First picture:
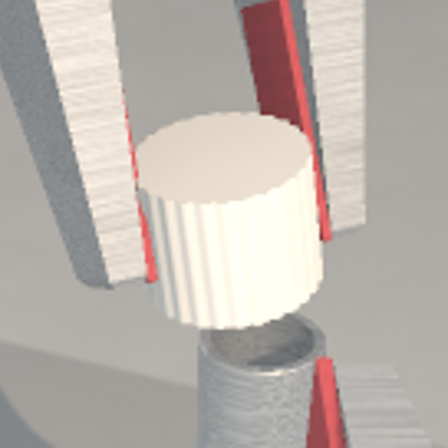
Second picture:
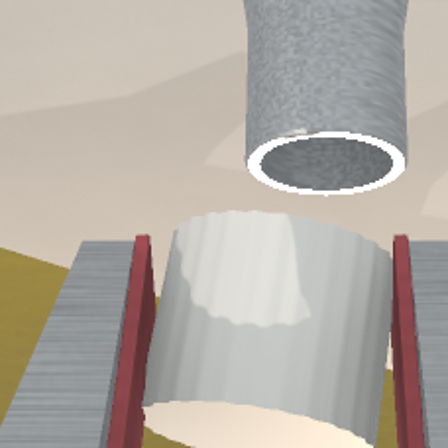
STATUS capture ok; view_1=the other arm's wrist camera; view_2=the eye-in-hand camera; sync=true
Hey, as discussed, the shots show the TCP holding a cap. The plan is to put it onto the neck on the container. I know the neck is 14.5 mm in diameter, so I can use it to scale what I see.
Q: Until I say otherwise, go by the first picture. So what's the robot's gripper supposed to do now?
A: Tilt the cap's tail end 7.2 deg right and 4.5 deg farther from the camera, pivoting on its leading end. Move the cap 3.3 mm right and 1.4 mm farther from the camera. Then guide it straight on.
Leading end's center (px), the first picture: [234, 276]
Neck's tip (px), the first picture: [262, 338]
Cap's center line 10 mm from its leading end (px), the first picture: [224, 200]
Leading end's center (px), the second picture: [285, 255]
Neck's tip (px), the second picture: [326, 164]
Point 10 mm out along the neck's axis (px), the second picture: [327, 272]
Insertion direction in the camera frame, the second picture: [-0.01, -0.88, 0.47]
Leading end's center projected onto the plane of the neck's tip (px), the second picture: [286, 162]
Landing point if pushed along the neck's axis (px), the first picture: [232, 343]
